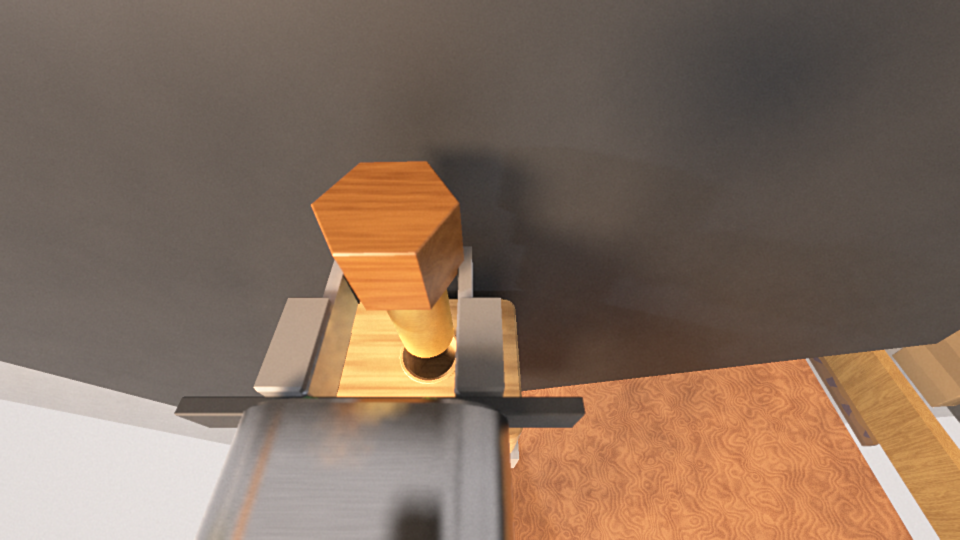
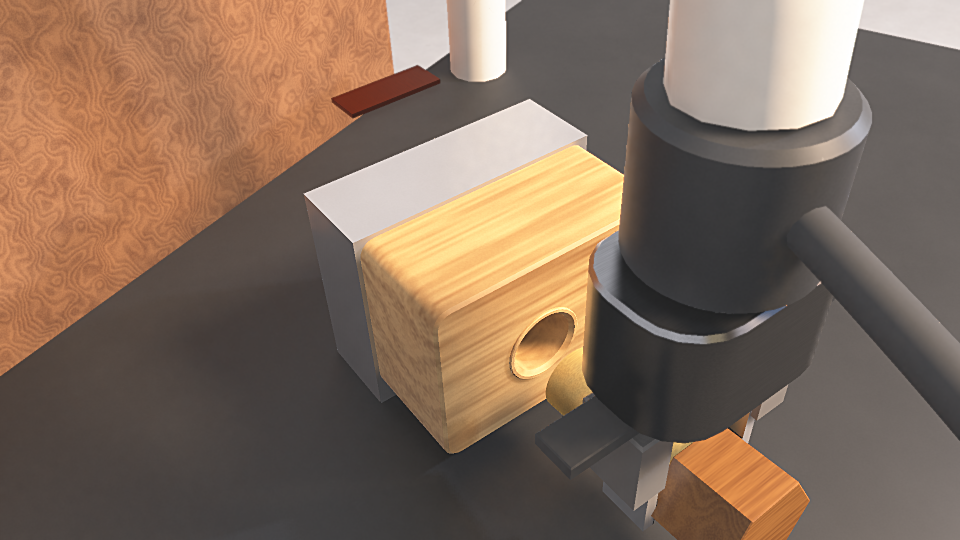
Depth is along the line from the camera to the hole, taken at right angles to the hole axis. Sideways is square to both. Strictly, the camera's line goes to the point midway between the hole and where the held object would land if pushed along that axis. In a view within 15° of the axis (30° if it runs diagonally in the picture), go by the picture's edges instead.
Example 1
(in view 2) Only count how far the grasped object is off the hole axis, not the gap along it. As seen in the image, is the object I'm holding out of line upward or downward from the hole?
downward
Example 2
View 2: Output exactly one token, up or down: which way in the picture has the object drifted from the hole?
down
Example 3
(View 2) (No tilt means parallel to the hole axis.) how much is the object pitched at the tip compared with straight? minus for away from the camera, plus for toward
-2°
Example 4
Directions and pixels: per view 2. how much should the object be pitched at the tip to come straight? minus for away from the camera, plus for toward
+2°
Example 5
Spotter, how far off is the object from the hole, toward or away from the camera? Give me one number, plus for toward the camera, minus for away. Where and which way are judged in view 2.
-3.9 mm
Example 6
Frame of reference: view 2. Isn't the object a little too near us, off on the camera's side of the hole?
No
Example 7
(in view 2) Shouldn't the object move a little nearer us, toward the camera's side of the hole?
Yes
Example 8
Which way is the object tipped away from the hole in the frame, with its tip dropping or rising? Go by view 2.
dropping
